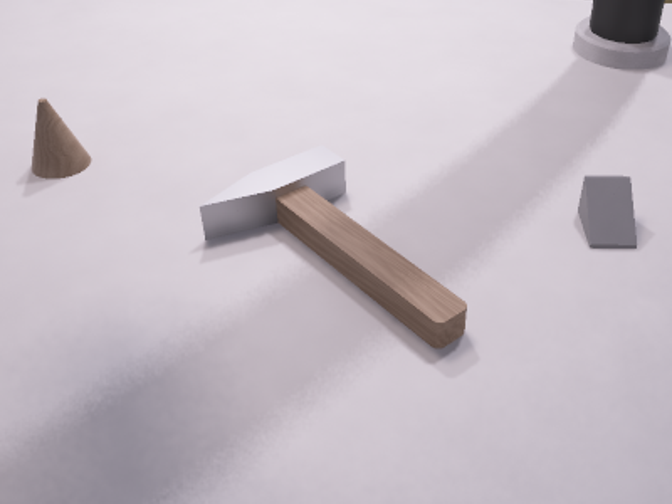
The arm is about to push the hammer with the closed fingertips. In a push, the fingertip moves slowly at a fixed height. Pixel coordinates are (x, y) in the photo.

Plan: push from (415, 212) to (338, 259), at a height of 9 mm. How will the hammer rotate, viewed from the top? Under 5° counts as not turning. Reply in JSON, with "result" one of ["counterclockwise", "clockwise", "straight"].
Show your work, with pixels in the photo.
In the photo, it goes mostly left.
The center of mass is at (291, 195). Projected to the push's height, it's at (291, 200).
The push's line passes below the center of mass.
Pushing left, below the center of mass, turns it clockwise.
Answer: {"result": "clockwise"}
